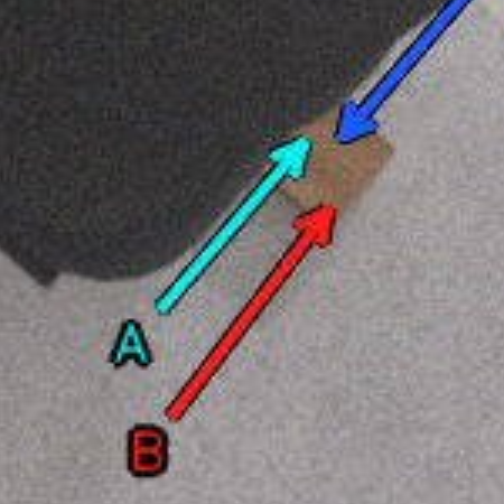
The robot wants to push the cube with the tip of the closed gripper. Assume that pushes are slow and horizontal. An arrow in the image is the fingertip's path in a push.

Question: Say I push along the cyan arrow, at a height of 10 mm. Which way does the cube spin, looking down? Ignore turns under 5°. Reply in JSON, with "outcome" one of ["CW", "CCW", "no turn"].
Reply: {"outcome": "CW"}
